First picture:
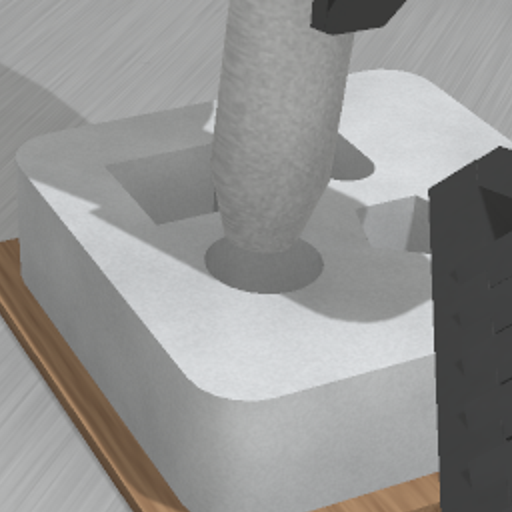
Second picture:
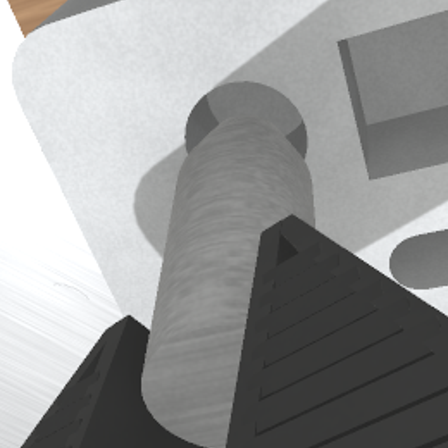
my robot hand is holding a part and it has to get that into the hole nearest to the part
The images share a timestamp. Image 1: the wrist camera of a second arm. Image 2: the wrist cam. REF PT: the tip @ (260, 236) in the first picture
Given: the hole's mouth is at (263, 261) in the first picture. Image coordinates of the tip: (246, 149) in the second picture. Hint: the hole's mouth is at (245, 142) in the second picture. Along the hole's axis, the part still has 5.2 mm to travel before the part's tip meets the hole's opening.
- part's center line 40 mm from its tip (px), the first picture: (290, 32)
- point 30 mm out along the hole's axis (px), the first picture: (274, 120)
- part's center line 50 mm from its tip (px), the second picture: (236, 340)
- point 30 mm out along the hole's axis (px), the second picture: (224, 221)
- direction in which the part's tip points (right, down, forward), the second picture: [0.05, -0.66, 0.75]
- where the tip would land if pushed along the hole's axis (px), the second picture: (249, 138)
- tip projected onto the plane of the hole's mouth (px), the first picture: (258, 259)
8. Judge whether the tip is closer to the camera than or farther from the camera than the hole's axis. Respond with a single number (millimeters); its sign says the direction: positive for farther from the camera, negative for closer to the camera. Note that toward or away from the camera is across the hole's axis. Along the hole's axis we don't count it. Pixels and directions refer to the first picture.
0.5
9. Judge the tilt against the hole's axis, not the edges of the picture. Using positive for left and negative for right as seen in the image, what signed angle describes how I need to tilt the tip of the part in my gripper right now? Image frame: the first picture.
-4°
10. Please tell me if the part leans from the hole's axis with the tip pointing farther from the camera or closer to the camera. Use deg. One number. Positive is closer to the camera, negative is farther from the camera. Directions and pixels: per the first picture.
6
